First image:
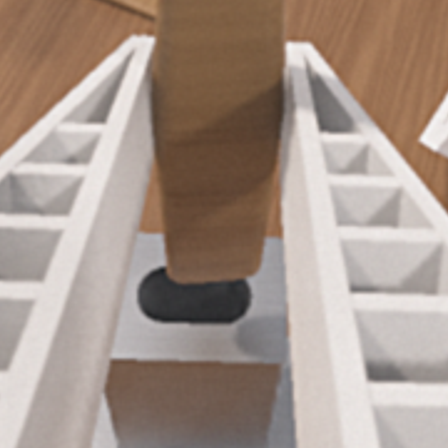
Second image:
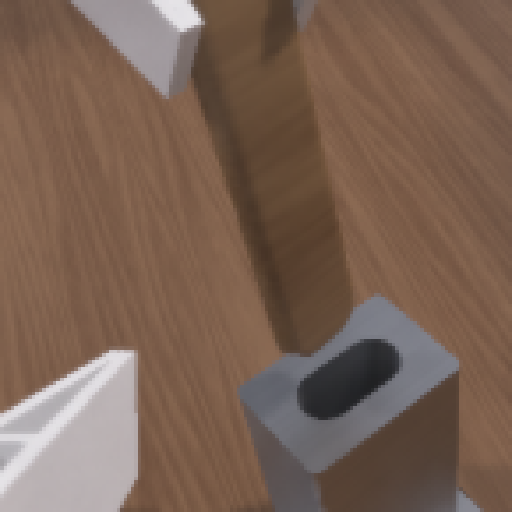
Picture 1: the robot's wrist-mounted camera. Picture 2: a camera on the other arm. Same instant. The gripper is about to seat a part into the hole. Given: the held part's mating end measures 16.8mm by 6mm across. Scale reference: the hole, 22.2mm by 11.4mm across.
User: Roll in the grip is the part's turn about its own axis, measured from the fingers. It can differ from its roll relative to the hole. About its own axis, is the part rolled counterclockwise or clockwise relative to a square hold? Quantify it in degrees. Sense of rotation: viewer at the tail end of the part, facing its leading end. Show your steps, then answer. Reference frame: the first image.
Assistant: Across its leading end, its midline runs from x=186, y=273 to x=241, y=268
Square in the fingers, that would run from x=186, y=270 to x=241, y=272
So it's rolled about 7° counterclockwise
Answer: Counterclockwise, 7°
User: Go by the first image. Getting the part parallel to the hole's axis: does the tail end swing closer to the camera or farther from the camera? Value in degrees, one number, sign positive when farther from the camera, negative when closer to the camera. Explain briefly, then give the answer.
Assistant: If it were straight, the part would be seen about 24° from end-on
It's seen about 18° from end-on
Its tail end leans 24 - 18 = 6° closer to the camera, so its leading end points farther from the camera
Answer: 6
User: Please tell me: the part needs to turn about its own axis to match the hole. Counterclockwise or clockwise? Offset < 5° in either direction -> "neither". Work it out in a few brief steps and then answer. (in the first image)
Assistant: Across its leading end, its midline runs from x=186, y=273 to x=241, y=268
Matched to the hole, that would run from x=186, y=270 to x=241, y=272
So it's rolled about 7° counterclockwise
Answer: Clockwise
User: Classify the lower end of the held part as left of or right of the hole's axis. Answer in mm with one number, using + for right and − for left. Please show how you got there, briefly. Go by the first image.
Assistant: Leading end at x=214, y=271, hole at x=194, y=295
Gap along the axis ≈ 14.0 mm
Pushed straight in, it lands at x=213, y=302
Its miss has a component of 18.9 px right
Scale that way ≈ 5.24 px/mm
Offset = 18.9 / 5.24 = 3.6 mm
Answer: 3.6
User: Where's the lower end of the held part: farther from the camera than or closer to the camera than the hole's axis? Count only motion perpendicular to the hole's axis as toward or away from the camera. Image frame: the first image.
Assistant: Closer
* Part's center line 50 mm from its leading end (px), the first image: x=217, y=151
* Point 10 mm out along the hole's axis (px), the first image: x=194, y=272
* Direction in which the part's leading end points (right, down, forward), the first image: [-0.06, 0.56, 0.82]
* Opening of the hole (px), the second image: x=349, y=377
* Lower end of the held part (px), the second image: x=321, y=337
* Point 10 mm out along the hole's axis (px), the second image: x=344, y=345
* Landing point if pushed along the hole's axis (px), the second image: x=329, y=384
